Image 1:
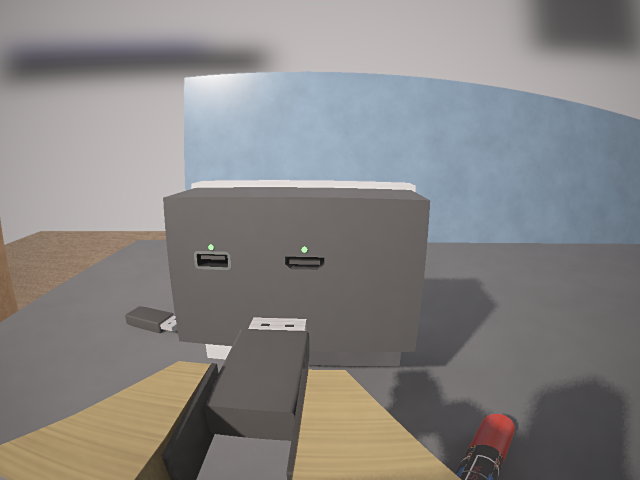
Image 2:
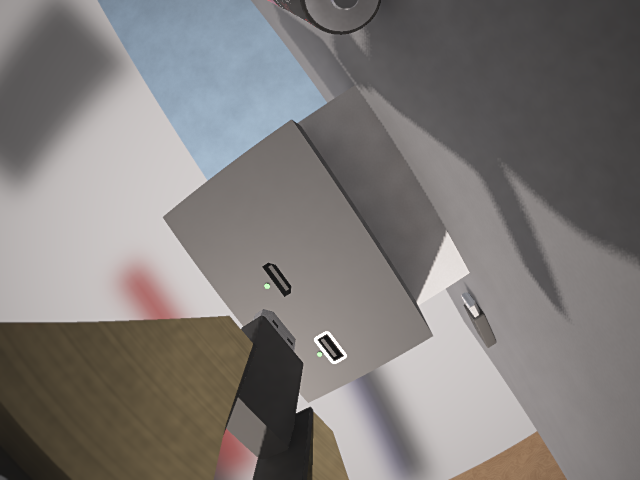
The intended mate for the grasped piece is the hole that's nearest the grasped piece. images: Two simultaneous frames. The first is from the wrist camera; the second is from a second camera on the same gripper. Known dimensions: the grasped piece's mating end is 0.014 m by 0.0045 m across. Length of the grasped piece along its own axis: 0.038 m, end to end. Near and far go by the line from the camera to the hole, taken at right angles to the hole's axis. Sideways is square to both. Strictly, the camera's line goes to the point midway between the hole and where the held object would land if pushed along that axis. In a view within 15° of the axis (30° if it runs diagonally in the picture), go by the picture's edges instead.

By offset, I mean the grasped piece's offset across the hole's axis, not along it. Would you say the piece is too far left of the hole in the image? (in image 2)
No
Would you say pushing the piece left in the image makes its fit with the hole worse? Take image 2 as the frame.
No
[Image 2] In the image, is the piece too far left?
No
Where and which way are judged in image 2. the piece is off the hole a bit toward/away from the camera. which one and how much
toward, 2.2 mm
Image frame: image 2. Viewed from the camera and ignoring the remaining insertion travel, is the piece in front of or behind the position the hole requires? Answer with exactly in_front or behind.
in_front
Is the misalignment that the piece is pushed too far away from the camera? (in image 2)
No
